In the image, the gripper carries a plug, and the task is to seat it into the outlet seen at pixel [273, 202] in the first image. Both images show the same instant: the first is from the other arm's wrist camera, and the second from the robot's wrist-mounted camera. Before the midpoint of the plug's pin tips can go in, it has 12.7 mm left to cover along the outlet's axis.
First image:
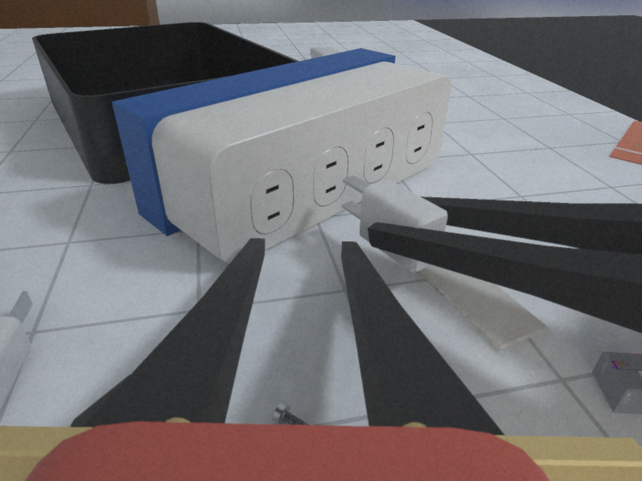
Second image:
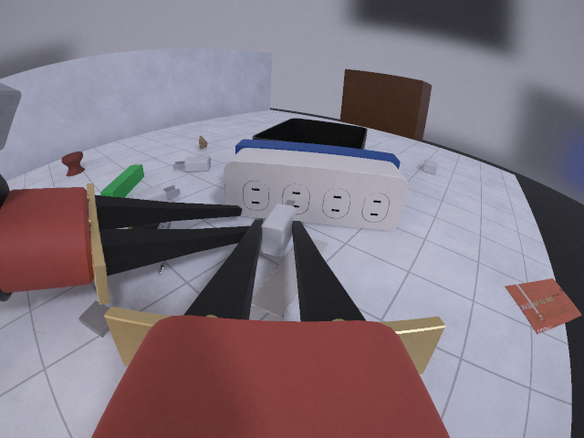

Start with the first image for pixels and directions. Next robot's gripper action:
Swing the plug's rear end 5° up in the image and 7° away from the camera, pivoting on its leading end. Shift the plug 19.0 mm down in the image and 25.9 mm toward the camera. Then guide it straight in.
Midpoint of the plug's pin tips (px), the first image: [347, 191]
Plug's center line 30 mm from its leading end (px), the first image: [393, 220]
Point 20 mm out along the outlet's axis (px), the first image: [305, 221]
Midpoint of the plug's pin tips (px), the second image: [290, 207]
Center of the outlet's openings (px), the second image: [255, 196]
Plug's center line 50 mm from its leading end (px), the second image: [271, 241]
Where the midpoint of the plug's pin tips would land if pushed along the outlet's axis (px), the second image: [292, 200]
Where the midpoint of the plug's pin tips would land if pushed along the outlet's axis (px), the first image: [326, 181]
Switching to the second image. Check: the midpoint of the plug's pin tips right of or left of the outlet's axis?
Right
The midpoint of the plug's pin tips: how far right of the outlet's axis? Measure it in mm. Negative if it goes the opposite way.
31.2
